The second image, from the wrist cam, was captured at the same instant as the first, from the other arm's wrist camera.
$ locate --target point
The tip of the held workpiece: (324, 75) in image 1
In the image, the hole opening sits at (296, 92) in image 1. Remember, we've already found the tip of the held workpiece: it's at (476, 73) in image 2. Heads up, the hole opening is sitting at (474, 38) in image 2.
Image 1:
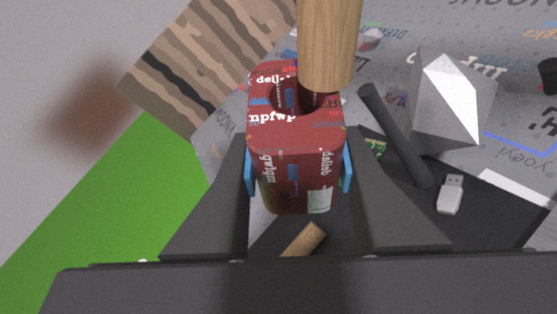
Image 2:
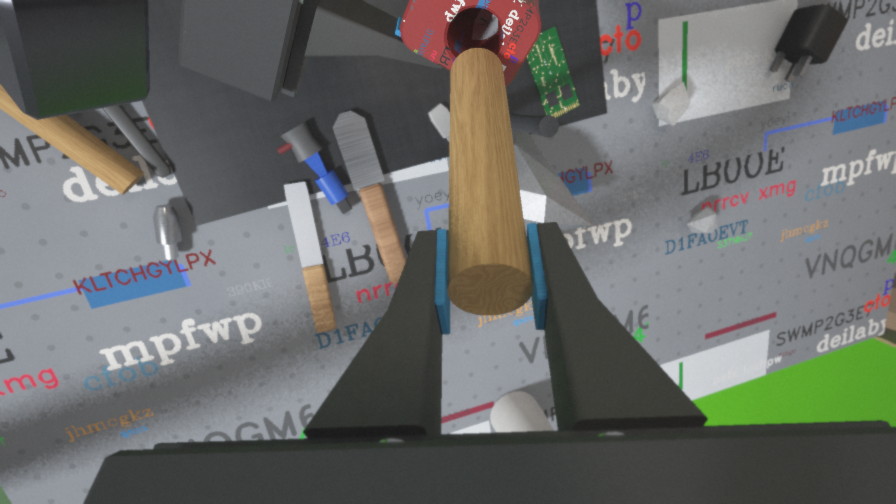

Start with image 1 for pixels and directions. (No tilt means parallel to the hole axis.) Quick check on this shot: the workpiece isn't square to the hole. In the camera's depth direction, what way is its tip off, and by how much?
Toward the camera, 6°
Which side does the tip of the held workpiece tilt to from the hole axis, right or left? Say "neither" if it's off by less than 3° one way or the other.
neither
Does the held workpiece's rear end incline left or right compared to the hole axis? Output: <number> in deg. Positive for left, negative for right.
0
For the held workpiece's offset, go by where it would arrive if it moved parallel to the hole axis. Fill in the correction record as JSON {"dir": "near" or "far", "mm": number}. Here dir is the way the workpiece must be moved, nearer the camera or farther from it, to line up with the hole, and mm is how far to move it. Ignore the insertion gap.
{"dir": "near", "mm": 7.6}
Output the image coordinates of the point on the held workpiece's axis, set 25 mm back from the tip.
(328, 9)
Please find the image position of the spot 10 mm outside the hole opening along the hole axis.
(296, 71)
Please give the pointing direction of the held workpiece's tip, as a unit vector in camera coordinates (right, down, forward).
[0.07, 0.64, 0.76]
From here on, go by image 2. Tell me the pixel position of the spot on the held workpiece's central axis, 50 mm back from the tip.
(481, 148)
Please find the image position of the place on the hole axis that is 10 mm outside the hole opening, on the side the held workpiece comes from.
(473, 49)
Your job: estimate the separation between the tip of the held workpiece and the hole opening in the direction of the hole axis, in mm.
1.6 mm
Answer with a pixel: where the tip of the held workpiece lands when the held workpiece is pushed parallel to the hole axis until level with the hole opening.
(477, 72)
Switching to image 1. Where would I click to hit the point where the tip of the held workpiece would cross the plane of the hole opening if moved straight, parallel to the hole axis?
(324, 78)
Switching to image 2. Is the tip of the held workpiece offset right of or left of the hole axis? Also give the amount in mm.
Right, 2.4 mm
